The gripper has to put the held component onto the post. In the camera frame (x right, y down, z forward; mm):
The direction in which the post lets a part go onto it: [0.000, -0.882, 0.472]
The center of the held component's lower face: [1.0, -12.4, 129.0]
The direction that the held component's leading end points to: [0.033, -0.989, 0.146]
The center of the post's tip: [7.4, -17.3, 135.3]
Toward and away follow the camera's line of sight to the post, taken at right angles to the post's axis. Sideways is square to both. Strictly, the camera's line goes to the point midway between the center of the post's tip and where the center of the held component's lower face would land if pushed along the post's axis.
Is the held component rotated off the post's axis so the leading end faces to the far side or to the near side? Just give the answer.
Near side
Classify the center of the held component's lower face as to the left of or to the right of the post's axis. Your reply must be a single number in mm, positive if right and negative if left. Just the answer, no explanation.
-6.3
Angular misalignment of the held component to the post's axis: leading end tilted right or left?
Right
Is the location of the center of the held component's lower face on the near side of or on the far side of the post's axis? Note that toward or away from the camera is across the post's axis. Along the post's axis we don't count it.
Near side
